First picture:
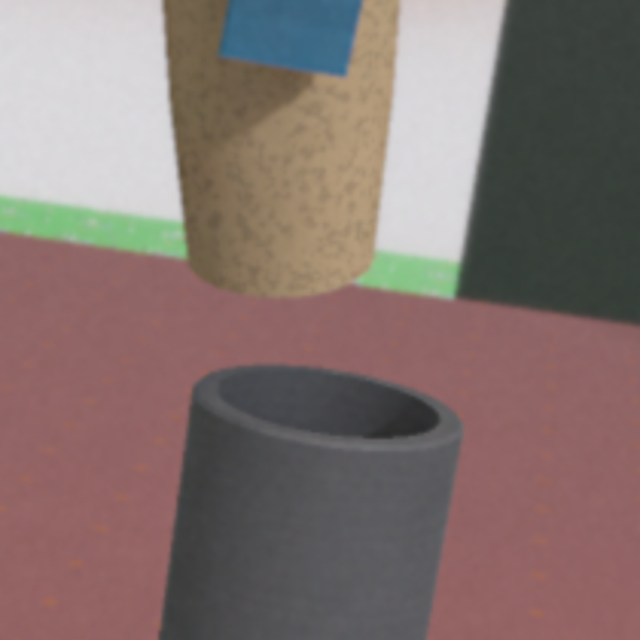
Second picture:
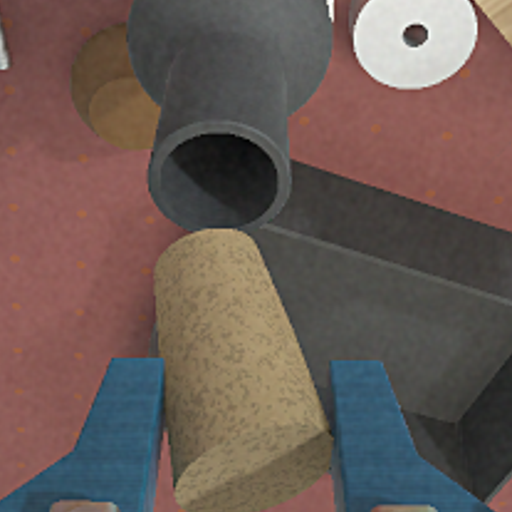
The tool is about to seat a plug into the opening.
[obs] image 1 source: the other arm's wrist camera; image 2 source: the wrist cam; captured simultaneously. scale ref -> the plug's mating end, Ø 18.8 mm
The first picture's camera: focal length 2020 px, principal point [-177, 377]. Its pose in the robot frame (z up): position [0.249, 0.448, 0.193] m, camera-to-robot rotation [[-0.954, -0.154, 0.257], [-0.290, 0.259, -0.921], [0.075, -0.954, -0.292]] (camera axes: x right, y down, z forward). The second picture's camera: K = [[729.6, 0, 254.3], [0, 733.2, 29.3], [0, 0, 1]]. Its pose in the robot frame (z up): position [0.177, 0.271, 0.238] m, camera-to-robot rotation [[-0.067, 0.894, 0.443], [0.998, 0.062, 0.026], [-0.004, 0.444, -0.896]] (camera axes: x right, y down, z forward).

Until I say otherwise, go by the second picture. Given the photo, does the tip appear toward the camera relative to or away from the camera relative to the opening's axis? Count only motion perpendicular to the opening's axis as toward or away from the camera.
Away

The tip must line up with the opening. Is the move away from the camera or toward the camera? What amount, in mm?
Toward, 6 mm

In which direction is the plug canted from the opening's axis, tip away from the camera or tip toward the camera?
Toward
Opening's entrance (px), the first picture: [326, 402]
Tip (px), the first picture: [279, 254]
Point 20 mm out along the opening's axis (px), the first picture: [361, 182]
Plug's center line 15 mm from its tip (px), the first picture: [279, 97]
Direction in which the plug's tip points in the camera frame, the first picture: [0.11, 0.86, 0.49]
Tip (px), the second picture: [207, 265]
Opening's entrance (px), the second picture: [219, 182]
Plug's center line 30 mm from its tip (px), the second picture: [256, 467]
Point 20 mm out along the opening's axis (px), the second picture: [212, 273]
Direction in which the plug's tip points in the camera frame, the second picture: [-0.25, -0.54, 0.80]
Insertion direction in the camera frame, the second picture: [0.00, -0.44, 0.90]
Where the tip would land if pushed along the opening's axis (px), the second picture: [211, 211]
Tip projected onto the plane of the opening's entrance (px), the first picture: [260, 389]
